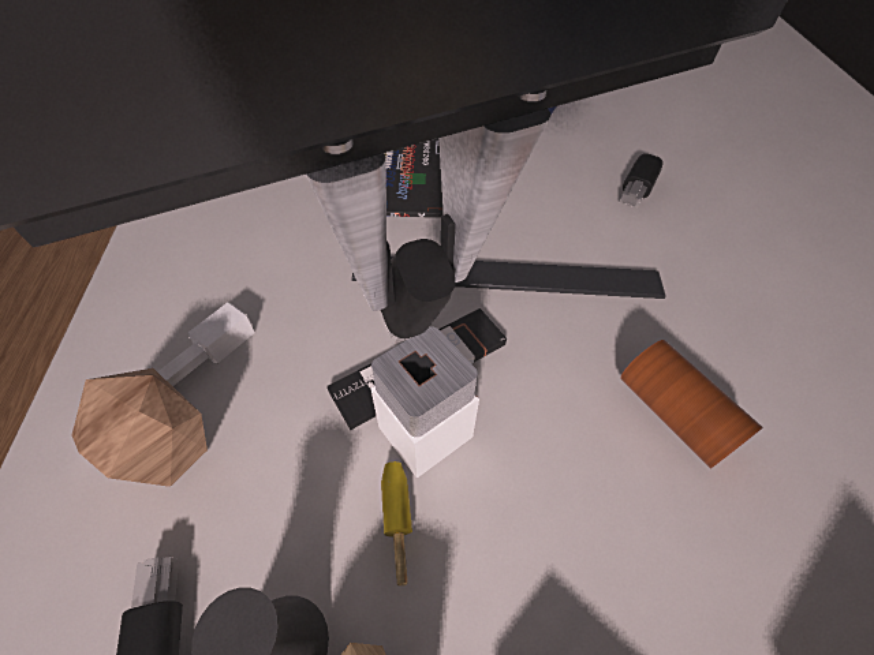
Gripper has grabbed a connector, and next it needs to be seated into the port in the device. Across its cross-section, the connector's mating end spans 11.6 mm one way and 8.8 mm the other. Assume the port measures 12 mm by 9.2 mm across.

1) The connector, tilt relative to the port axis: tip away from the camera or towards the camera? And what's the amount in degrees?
away, 19.9 degrees
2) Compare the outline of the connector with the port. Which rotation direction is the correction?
Counterclockwise
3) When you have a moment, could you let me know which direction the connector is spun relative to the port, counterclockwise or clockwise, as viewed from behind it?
Clockwise
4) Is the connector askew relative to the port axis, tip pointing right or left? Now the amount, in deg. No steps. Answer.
left, 11.4 degrees
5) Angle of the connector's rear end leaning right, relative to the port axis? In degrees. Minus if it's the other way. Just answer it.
11.4
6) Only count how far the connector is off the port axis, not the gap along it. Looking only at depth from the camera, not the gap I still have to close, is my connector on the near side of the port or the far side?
It's on the far side.
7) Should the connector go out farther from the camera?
No
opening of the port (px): (417, 368)
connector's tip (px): (396, 325)
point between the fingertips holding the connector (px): (417, 290)
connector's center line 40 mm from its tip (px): (421, 277)
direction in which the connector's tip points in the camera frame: [-0.23, 0.29, 0.93]
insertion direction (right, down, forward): [-0.01, 0.59, 0.81]
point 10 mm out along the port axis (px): (416, 352)
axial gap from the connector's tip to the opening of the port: 17.1 mm
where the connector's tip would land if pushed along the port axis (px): (399, 353)
